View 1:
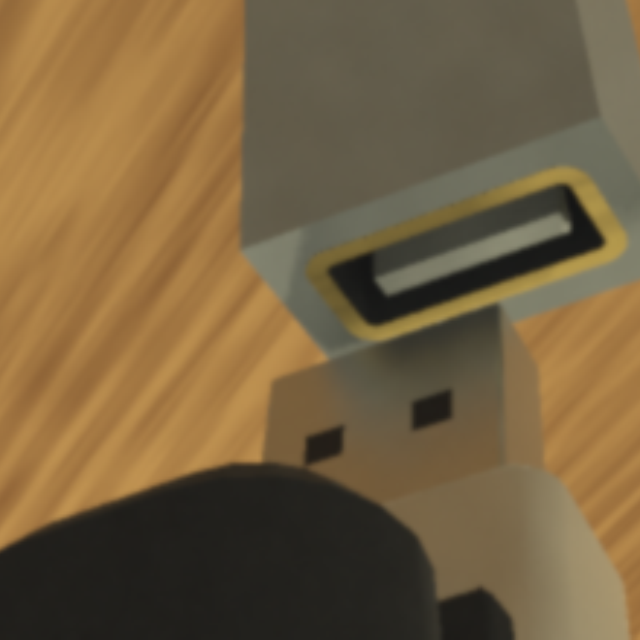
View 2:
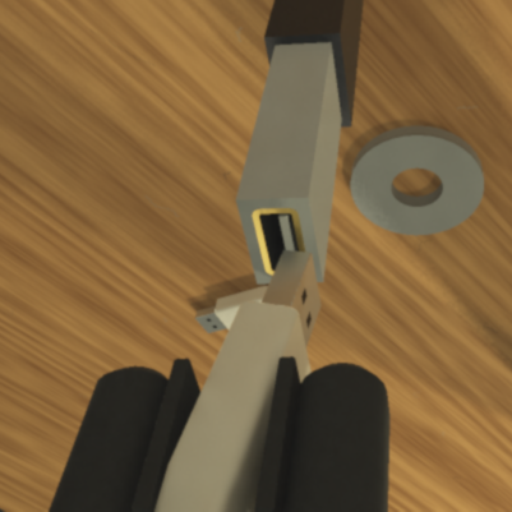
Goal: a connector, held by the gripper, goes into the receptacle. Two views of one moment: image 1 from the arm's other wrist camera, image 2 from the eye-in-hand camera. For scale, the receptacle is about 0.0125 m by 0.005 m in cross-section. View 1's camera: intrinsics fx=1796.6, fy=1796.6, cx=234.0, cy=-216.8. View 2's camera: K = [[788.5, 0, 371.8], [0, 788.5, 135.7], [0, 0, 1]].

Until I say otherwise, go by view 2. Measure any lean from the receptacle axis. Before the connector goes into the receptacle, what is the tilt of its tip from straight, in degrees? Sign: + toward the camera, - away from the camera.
+3°

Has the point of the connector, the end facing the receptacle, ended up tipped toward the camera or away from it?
Toward the camera

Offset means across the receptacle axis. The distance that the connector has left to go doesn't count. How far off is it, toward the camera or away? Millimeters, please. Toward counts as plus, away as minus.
-4.0 mm

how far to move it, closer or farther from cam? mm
closer, 4.0 mm

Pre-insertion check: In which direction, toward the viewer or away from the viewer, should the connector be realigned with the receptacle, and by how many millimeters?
Toward the viewer, 4.0 mm

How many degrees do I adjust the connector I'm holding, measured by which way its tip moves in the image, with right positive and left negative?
-10°

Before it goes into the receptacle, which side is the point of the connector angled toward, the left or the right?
It's angled toward the right.

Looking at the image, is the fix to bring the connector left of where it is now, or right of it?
The fix is to bring it left.

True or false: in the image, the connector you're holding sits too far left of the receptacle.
False

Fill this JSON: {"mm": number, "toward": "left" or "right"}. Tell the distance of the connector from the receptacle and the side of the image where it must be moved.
{"mm": 4.1, "toward": "left"}
